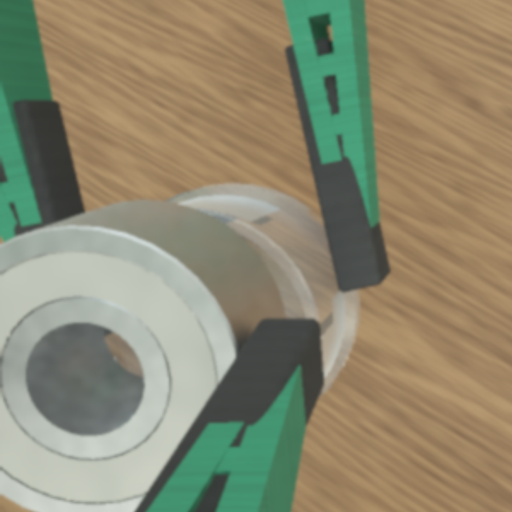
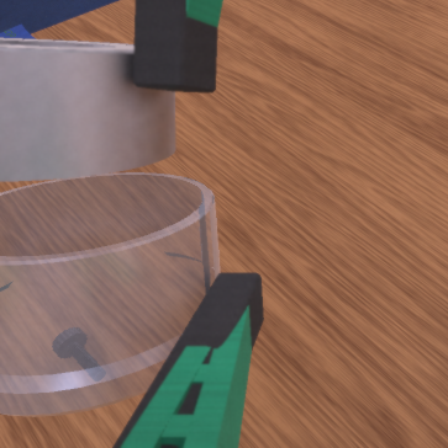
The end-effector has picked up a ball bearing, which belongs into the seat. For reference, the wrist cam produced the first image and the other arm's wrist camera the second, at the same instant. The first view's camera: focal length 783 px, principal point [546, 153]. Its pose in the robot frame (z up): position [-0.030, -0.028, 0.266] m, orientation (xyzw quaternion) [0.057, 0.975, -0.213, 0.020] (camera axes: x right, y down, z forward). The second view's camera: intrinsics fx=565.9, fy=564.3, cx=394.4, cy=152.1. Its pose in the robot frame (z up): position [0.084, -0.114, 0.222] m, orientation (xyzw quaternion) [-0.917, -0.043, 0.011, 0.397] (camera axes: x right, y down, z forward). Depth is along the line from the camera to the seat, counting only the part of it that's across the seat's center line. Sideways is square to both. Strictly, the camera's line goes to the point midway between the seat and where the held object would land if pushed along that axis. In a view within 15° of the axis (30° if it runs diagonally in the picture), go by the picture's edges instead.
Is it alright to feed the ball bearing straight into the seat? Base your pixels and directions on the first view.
Not yet. Tilt the ball bearing's back end 2° to the right and 4° toward the top of the picture, pivoting on its leading end. Shift the ball bearing 1 mm to the left and 5 mm toward the bottom of the picture. Then slide it straight in.
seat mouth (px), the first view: [183, 342]
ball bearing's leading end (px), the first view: [154, 331]
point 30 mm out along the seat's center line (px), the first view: [69, 422]
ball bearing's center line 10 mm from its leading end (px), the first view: [114, 359]
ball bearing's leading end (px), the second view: [48, 150]
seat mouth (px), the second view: [85, 207]
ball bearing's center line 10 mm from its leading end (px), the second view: [43, 85]
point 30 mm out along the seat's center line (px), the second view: [59, 21]
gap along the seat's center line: 11 mm
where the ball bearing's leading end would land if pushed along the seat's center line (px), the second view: [58, 218]
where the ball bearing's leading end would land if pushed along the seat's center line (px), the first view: [188, 310]

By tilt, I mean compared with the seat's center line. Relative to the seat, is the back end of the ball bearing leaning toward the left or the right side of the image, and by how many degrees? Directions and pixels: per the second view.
Toward the right side, 4 degrees

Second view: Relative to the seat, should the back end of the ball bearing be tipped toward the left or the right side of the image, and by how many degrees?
Toward the left side, 4 degrees
